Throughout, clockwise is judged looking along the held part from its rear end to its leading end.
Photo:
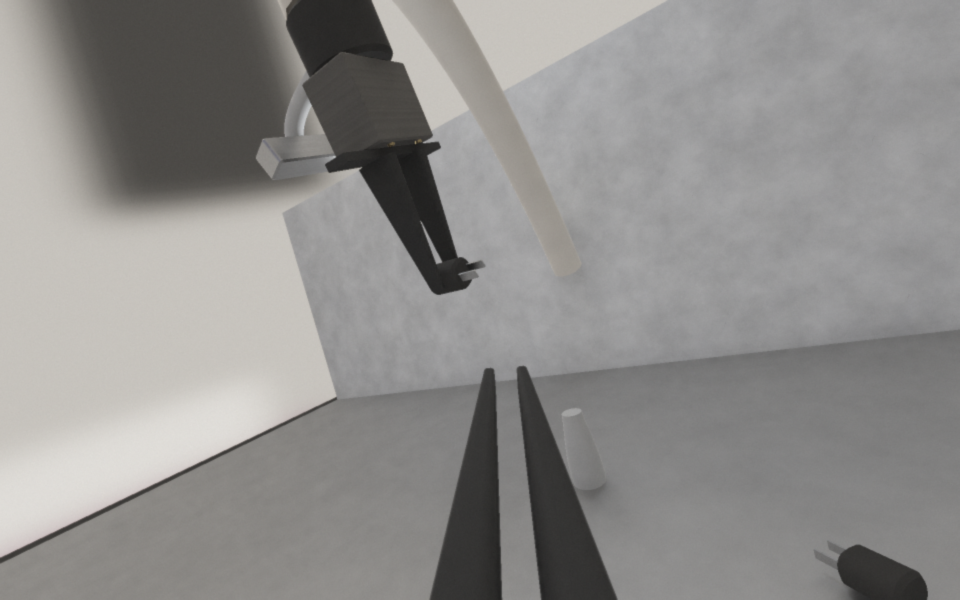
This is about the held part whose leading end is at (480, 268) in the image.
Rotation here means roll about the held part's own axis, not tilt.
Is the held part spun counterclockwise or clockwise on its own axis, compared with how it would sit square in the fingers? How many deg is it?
16° clockwise
